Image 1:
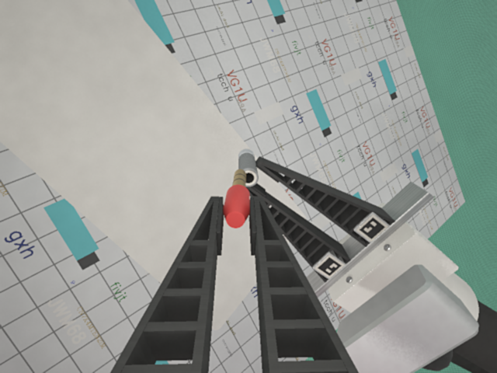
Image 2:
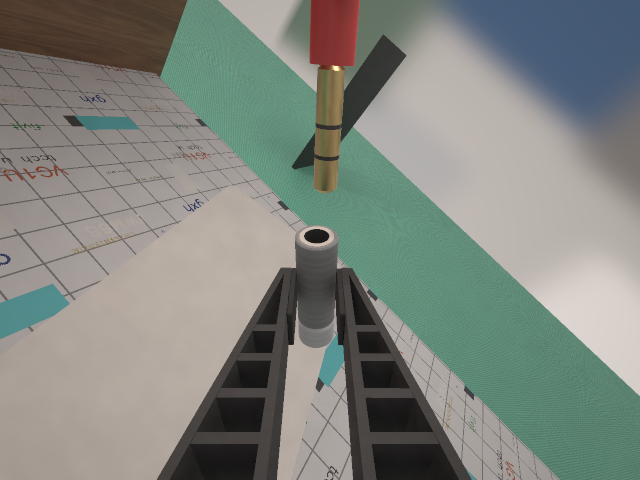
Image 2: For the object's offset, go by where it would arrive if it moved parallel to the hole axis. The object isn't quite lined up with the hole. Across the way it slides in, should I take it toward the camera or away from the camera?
toward
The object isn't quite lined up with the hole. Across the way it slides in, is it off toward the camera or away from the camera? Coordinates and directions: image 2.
away
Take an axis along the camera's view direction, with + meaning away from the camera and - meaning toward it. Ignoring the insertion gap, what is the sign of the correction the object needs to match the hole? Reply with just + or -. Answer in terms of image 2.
-
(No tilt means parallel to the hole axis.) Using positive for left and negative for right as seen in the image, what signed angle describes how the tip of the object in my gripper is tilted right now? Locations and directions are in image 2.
2°
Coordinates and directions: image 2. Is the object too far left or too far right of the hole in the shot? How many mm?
Right, 2.0 mm
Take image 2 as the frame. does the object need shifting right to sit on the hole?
no
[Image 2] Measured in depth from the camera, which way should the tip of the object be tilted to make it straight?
Away from the camera
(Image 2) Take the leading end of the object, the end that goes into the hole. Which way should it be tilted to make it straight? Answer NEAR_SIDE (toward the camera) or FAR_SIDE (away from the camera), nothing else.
FAR_SIDE
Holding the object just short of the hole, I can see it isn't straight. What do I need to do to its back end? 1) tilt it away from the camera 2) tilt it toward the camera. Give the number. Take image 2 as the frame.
2
